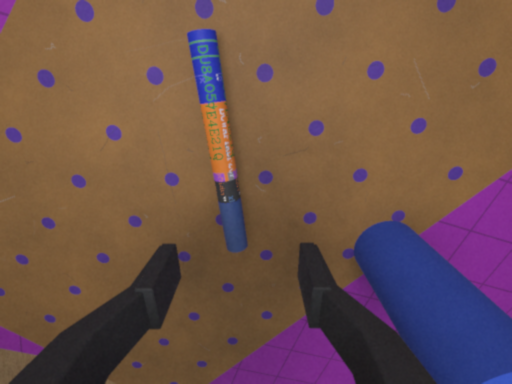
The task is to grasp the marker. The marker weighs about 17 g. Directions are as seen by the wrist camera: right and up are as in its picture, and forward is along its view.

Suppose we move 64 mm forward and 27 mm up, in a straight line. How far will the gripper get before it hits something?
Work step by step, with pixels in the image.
Path of the gripper's tip: (238, 260) to (244, 204)
Height above the table: 58 mm to -12 mm
After 59 mm, a finger hits the table at (190, 198).
Answer: About 59 mm

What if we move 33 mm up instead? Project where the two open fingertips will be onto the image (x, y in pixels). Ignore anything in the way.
(179, 199) and (298, 198)

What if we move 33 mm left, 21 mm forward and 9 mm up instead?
(137, 237) and (239, 236)

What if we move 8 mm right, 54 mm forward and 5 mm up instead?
(212, 233) and (296, 233)

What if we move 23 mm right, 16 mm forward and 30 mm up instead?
(225, 203) and (332, 202)

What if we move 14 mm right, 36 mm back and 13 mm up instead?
(185, 252) and (348, 251)

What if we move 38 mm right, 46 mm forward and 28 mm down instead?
(251, 281) and (339, 281)

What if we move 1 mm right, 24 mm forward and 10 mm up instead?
(191, 234) and (292, 233)

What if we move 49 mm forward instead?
(199, 242) and (286, 241)
